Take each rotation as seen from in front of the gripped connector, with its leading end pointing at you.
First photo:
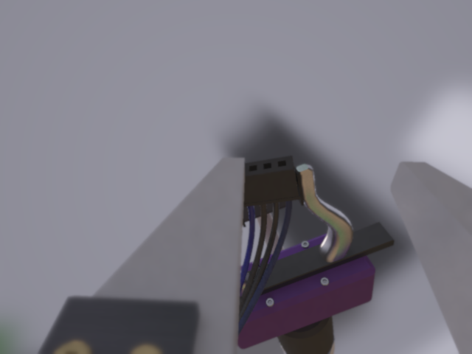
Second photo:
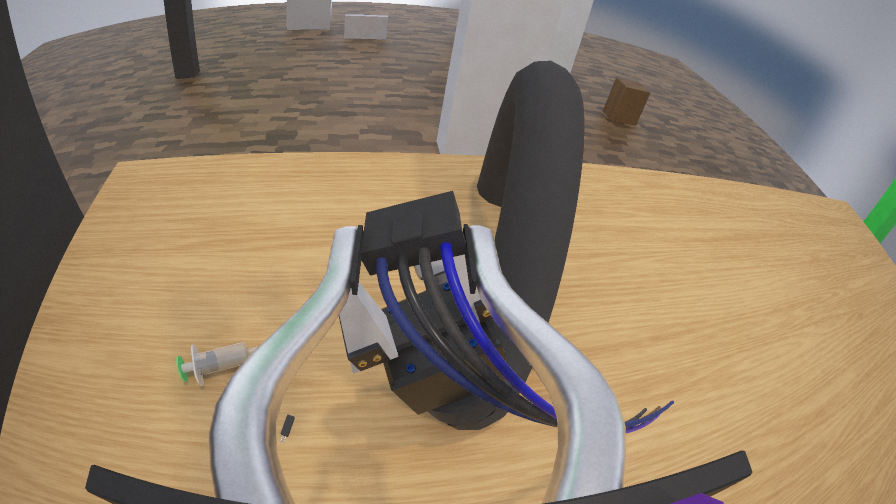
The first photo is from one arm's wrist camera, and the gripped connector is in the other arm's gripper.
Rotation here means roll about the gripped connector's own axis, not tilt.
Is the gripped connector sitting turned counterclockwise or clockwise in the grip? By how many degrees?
clockwise, 17°
